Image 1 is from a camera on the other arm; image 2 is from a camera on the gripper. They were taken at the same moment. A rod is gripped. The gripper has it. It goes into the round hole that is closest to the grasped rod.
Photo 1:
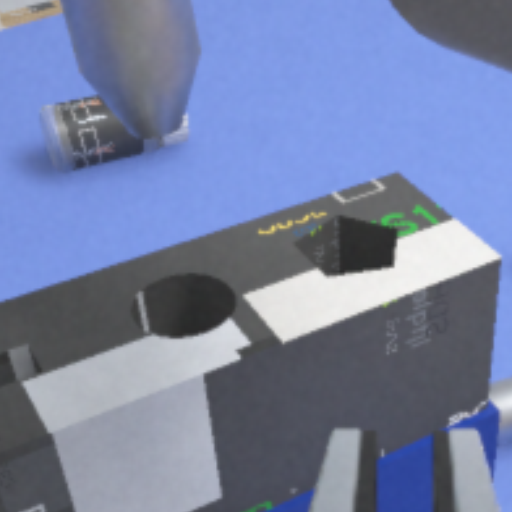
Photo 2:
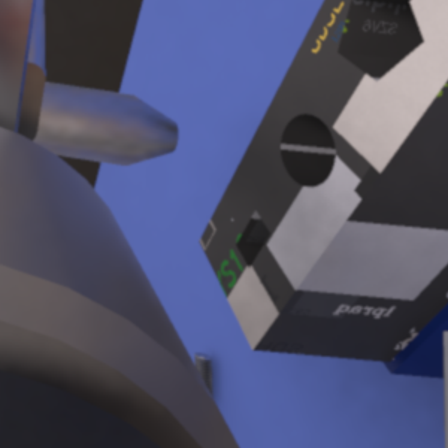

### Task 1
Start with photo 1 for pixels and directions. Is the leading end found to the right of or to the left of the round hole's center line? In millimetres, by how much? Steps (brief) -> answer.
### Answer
Leading end at (156, 128), round hole at (184, 304)
Gap along the axis ≈ 38.4 mm
Pushed straight in, it lands at (184, 304)
Its miss has a component of 0.5 px to the right
Scale that way ≈ 5.21 px/mm
Offset = 0.5 / 5.21 = 0.1 mm
Answer: 0.1 mm right
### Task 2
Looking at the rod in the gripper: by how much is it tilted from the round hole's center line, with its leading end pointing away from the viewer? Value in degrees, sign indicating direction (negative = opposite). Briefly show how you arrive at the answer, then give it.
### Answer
If it were straight, the rod would be seen about 62° from end-on
It's seen about 69° from end-on
Its tail end leans 69 - 62 = 7° away from the viewer, so its leading end points toward the viewer
Answer: -7
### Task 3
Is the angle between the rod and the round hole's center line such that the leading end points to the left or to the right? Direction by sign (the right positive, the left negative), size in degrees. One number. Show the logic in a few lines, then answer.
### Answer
Leading end at (156, 128)
20 mm back along its center line: (129, 10)
If it were straight, that would be at (138, 14)
The difference has a component of 8.9 px to the left
At about 6.42 px/mm, that's 8.9 / 6.42 = 1.4 mm
Its tail end leans asin(1.4 / 20) = 4° that way, so its leading end points to the right
Answer: 4
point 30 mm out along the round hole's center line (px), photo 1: (162, 170)
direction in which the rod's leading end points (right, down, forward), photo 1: [0.08, 0.82, 0.57]
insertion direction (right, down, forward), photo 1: [-0.02, 0.76, 0.65]
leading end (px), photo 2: (172, 137)
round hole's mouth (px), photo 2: (306, 150)
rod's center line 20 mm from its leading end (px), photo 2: (100, 125)
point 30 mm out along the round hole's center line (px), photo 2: (201, 139)
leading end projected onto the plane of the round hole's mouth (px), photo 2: (306, 150)
